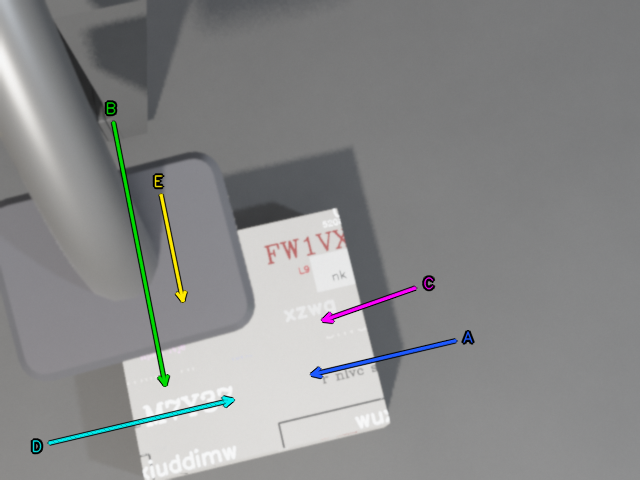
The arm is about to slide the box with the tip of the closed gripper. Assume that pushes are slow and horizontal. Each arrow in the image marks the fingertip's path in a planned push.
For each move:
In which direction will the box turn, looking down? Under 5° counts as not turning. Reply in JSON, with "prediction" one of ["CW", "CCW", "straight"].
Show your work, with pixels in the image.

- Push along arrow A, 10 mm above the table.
Center of mass: (246, 345)
Path: (455, 340) to (312, 374)
Looking along the push, its line passes 12 mm left of the center of mass.
Pushing on the left turns it clockwise.
Answer: {"prediction": "CW"}
